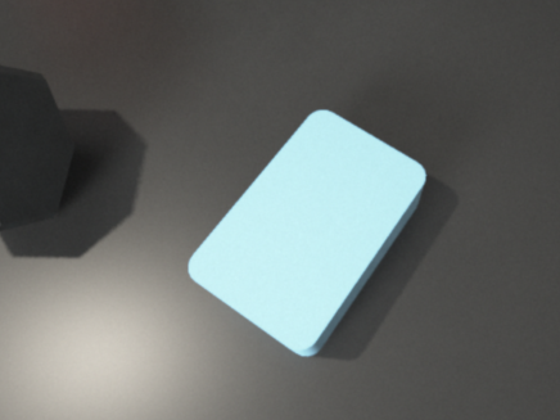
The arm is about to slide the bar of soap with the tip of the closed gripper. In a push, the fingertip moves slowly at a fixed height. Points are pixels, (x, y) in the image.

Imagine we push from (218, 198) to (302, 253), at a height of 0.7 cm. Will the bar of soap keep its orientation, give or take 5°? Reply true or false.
false
